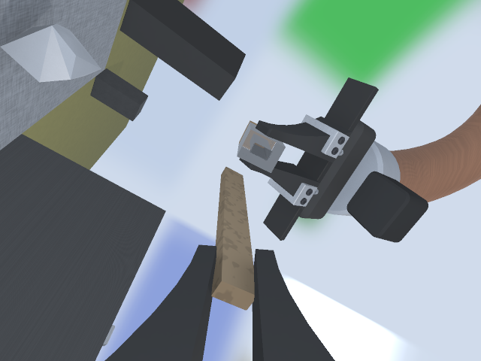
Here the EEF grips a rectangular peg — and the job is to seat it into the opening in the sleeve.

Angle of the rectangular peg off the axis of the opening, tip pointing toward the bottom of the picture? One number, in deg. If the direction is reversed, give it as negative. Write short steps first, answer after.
Tip at [232, 175]
50 mm back along its center line: [233, 225]
If it were straight, that would be at [224, 217]
The difference has a component of 8.3 px toward the bottom of the picture
At about 2.46 px/mm, that's 8.3 / 2.46 = 3.4 mm
Its back end leans asin(3.4 / 50) = 4° that way, so its tip points toward the top of the picture
Final answer: -4
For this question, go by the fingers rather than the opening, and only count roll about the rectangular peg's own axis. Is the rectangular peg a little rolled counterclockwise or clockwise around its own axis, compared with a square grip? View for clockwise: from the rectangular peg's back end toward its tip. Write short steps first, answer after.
Across its tip, its midline runs from [223, 170] to [240, 179]
Square in the fingers, that would run from [222, 174] to [241, 175]
So it's rolled about 26° clockwise
Final answer: Clockwise
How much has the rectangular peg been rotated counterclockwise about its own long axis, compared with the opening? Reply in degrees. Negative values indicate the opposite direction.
-4
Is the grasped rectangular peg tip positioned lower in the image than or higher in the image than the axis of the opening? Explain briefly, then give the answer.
Tip at [232, 175], opening at [261, 151]
Gap along the axis ≈ 11.8 mm
Pushed straight in, it lands at [233, 169]
Its miss has a component of 17.4 px toward the bottom of the picture
Scale that way ≈ 1.71 px/mm
Offset = 17.4 / 1.71 = 10.2 mm
Final answer: Lower
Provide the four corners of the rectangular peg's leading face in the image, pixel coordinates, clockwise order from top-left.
[226, 166], [243, 175], [237, 184], [220, 175]
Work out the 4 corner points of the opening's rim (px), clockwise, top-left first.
[254, 142], [272, 151], [267, 160], [250, 152]
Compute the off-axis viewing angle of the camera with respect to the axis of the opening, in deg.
13 degrees
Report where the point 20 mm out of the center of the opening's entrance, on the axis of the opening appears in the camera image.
[262, 160]
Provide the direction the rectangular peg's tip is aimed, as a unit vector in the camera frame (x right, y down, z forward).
[-0.04, -0.38, 0.92]
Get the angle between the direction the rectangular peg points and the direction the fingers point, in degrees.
5 degrees
